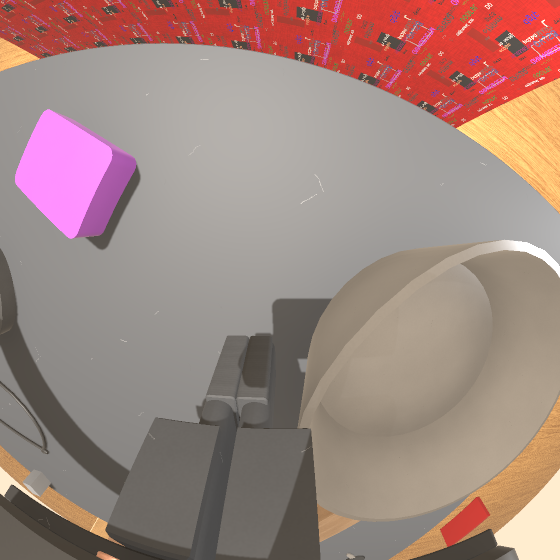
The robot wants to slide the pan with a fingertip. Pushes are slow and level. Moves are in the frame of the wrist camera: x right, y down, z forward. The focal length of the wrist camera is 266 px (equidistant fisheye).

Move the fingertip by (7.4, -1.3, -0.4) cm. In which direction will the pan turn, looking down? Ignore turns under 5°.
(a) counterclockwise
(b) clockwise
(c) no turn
b

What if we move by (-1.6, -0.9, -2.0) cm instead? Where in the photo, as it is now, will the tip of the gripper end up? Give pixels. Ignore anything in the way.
(200, 351)
